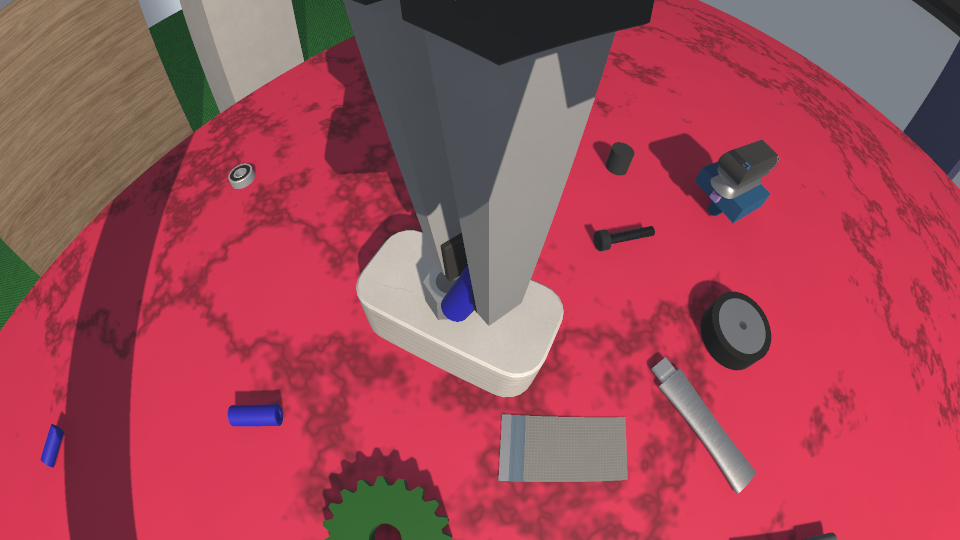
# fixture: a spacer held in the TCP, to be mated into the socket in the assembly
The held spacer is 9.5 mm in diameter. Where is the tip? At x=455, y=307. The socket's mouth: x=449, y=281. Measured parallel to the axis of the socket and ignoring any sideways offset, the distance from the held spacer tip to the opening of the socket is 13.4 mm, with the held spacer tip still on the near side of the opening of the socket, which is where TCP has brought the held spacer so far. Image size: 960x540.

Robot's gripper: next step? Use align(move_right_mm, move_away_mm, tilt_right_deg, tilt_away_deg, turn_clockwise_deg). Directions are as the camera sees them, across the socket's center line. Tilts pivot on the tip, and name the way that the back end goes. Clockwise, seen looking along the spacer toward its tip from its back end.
align(-1.9, 17.5, -17, 6, 0)
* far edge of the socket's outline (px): x=449, y=269
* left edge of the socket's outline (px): x=435, y=281
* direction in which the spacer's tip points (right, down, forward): [-0.34, 0.45, 0.83]
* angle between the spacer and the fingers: 23.0 deg
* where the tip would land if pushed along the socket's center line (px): x=455, y=325
